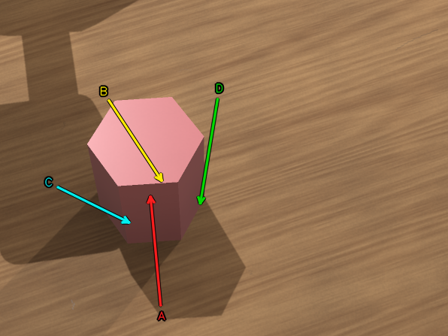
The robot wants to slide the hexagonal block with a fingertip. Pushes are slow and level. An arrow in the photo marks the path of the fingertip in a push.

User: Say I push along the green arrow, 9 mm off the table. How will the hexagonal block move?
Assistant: It slides, and turns clockwise by about 25° (seen from above).
